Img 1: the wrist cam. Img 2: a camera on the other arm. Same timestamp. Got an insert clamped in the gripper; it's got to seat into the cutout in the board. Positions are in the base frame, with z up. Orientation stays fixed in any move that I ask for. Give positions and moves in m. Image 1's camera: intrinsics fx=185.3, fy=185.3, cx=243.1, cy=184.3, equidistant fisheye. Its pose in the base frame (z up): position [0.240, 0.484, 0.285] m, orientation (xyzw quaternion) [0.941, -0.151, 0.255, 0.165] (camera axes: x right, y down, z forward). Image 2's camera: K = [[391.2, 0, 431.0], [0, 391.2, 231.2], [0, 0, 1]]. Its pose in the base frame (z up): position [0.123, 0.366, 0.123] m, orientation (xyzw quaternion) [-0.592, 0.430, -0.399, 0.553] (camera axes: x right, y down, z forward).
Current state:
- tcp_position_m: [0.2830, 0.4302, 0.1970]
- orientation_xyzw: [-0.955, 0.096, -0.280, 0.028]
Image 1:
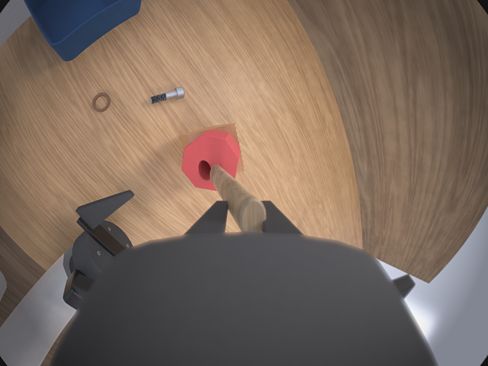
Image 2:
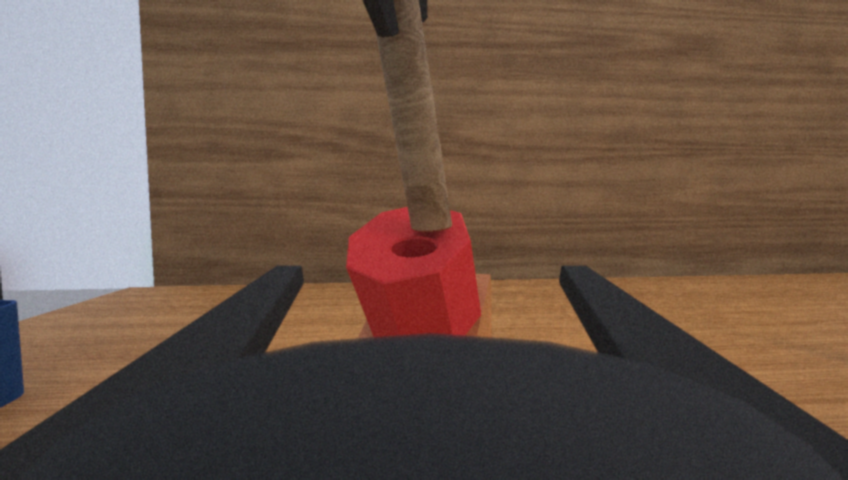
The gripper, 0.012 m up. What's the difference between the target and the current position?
[0.0000, 0.0000, 0.0120]
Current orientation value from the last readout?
[-0.955, 0.096, -0.280, 0.028]
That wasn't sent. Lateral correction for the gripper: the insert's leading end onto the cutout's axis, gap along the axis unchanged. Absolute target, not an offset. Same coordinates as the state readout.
[0.2733, 0.4366, 0.1908]
